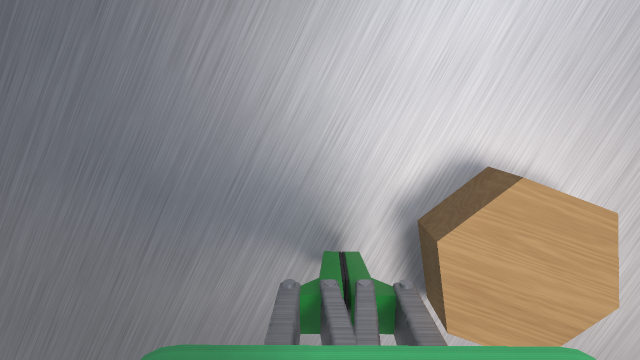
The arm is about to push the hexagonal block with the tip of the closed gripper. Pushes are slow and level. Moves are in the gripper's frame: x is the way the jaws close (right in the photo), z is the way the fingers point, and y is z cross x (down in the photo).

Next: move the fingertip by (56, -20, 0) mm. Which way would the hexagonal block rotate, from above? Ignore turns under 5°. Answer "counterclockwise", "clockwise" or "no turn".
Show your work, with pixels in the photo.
The push goes from (341, 266) to (460, 227).
In the photo, it goes mostly right.
The center of mass is at (510, 260).
The push's line passes above the center of mass.
Pushing right, above the center of mass, turns it clockwise.
Answer: clockwise

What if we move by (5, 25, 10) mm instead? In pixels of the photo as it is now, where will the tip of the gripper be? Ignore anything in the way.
(349, 303)

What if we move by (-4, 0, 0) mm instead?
(332, 266)

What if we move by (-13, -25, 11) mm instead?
(315, 210)
